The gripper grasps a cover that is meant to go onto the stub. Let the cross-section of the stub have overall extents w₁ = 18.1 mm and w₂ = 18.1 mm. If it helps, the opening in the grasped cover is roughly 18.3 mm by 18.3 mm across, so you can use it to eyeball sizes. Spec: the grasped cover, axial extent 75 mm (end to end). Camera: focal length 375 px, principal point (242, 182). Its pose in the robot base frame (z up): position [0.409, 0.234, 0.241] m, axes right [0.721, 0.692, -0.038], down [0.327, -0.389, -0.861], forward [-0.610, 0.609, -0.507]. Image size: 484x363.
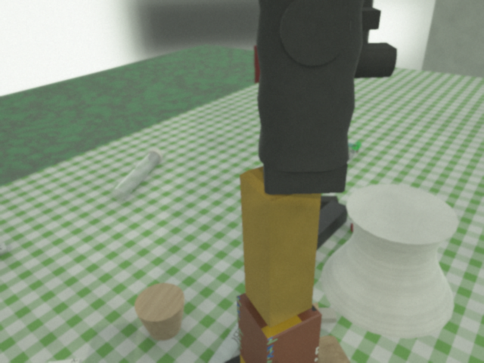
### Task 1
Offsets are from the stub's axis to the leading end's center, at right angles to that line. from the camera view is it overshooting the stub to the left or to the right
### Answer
to the right
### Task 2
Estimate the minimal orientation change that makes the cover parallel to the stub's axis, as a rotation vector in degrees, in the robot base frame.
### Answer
[0, 0, 0]
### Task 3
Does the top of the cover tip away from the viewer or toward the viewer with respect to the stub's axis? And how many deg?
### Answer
0 deg
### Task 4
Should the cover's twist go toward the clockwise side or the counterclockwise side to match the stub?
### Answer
counterclockwise
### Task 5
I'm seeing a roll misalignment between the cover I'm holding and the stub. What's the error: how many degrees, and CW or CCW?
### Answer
29° CW
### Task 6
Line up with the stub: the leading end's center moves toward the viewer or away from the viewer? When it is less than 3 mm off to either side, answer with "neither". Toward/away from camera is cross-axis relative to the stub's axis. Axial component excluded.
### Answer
neither
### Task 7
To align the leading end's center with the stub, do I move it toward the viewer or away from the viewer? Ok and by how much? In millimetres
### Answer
away, 1 mm
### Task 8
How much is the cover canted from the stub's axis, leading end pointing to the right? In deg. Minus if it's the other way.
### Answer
0
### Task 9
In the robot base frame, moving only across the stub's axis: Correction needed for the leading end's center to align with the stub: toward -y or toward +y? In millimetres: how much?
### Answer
-y, 3 mm
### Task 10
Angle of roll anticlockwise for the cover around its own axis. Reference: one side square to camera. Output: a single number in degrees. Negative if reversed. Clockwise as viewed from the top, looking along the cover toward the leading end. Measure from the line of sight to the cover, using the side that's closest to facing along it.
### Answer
8
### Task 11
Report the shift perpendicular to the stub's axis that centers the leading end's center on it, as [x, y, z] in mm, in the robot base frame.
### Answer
[-5.6, -3.1, 0.0]
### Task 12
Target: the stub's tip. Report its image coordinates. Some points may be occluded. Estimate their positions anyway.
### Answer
(279, 173)
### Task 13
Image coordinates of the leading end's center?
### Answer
(300, 174)
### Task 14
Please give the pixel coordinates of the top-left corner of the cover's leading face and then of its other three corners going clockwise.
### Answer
(262, 158), (331, 157), (346, 193), (264, 195)
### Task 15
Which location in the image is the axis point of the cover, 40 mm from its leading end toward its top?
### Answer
(307, 32)
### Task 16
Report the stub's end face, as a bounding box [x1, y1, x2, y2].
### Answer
[248, 159, 312, 190]
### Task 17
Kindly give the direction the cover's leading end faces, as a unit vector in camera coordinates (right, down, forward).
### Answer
[0.04, 0.86, 0.51]
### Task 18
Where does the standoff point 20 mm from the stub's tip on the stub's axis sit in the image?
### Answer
(280, 110)
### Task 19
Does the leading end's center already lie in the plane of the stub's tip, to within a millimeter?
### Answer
yes
